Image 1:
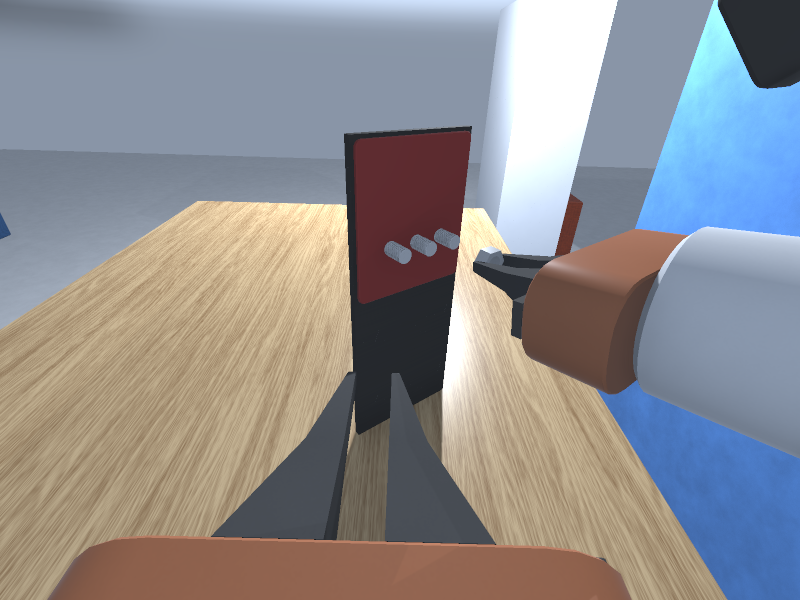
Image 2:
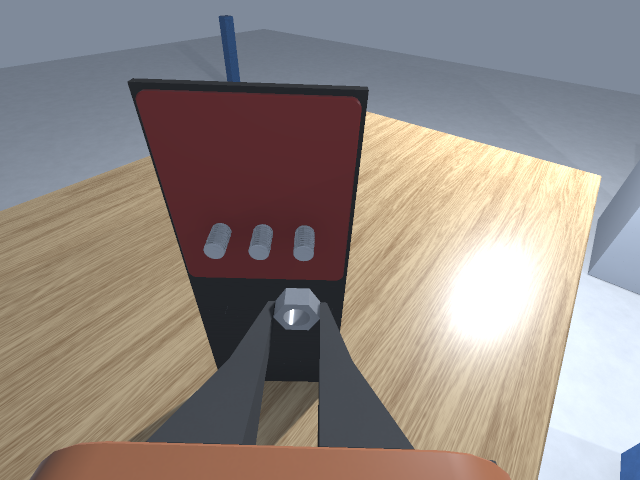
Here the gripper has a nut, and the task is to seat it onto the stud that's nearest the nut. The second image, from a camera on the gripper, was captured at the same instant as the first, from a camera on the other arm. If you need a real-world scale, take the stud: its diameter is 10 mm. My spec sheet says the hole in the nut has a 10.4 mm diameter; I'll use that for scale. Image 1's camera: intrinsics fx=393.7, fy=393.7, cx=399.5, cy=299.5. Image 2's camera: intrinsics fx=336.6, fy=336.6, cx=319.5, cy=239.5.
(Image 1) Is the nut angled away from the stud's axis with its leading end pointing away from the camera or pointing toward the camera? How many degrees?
0 degrees
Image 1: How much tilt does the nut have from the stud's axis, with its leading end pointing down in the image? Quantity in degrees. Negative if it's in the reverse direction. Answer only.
0
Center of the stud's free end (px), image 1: (455, 242)
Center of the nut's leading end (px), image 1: (483, 259)
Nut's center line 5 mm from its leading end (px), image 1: (489, 262)
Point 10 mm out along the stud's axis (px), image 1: (466, 247)
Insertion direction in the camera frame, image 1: [-0.60, -0.42, 0.68]
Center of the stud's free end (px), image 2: (303, 254)
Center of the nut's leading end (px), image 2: (298, 300)
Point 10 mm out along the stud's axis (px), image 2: (302, 269)
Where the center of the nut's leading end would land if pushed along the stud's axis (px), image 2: (301, 256)
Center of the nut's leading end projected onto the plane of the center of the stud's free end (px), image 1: (453, 245)
